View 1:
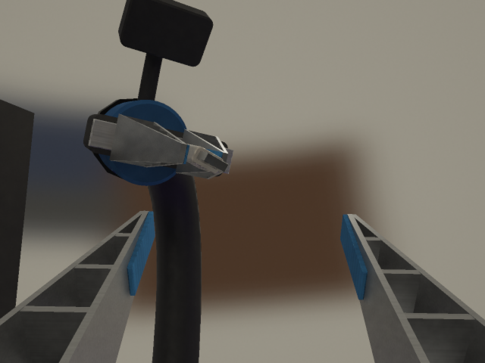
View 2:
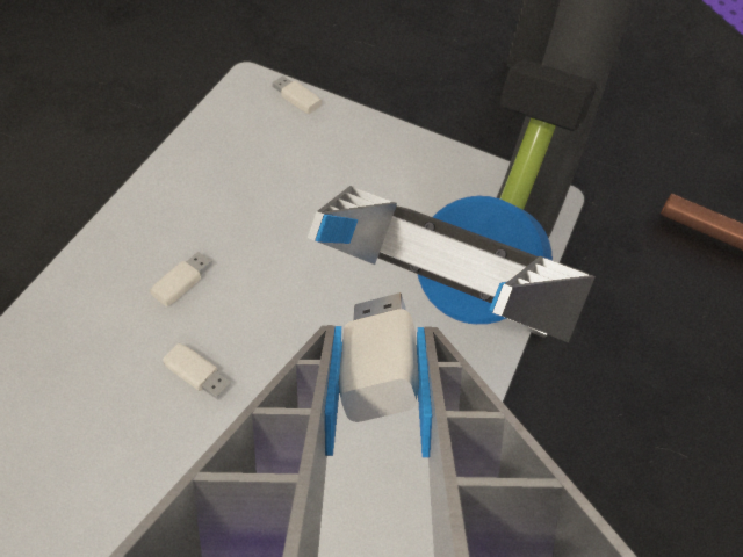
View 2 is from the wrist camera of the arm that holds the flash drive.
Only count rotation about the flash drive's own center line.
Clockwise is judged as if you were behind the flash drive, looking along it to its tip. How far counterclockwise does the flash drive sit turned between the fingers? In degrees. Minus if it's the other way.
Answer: +17.2
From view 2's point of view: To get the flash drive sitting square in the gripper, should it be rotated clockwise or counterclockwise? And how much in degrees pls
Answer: Clockwise, 17.2°
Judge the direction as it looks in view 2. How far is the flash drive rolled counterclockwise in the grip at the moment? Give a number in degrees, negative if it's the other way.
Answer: +17.2
